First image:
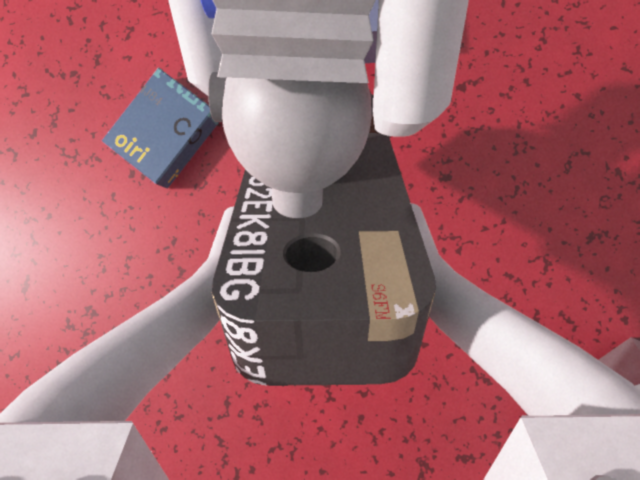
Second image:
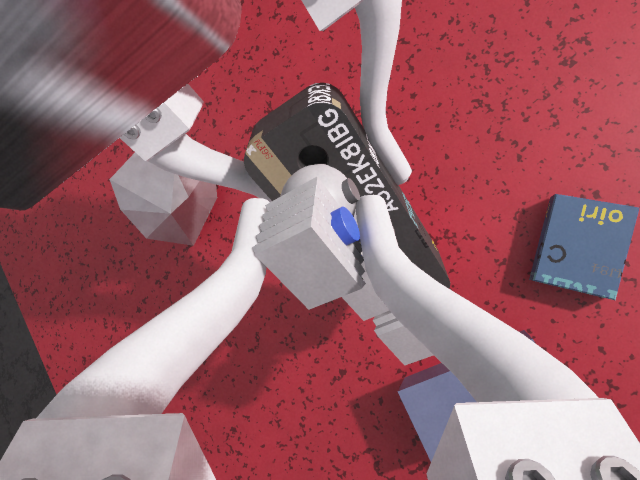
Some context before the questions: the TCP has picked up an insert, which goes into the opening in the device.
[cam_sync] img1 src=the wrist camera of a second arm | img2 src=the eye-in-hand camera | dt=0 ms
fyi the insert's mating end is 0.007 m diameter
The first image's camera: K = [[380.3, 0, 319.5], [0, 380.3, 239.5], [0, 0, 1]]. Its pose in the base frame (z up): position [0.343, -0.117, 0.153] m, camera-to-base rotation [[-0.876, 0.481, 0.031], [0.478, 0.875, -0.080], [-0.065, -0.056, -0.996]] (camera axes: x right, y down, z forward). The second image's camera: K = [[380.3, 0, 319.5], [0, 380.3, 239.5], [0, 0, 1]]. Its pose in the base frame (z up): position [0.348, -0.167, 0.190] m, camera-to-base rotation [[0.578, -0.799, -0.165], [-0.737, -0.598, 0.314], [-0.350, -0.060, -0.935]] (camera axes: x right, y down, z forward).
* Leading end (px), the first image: (297, 203)
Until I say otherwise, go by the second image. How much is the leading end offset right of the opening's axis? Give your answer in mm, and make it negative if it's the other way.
+2.2
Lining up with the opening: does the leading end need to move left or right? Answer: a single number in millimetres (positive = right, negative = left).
-2.2
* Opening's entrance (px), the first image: (311, 251)
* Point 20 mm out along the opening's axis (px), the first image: (306, 126)
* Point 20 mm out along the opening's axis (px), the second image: (312, 200)
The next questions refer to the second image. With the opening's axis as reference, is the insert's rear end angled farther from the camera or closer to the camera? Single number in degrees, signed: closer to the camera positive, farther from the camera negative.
0
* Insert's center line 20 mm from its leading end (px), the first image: (297, 52)
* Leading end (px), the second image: (321, 175)
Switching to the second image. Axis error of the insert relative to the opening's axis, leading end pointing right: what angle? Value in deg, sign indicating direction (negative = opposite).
+4
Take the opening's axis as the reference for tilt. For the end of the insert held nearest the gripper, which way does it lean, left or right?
left
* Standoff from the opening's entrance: 8.0 mm
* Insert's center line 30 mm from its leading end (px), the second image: (312, 252)
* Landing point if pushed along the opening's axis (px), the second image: (321, 160)
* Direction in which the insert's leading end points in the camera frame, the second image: [0.06, -0.63, 0.77]
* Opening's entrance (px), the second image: (312, 160)
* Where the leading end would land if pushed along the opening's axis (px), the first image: (300, 245)
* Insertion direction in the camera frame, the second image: [-0.01, -0.63, 0.78]
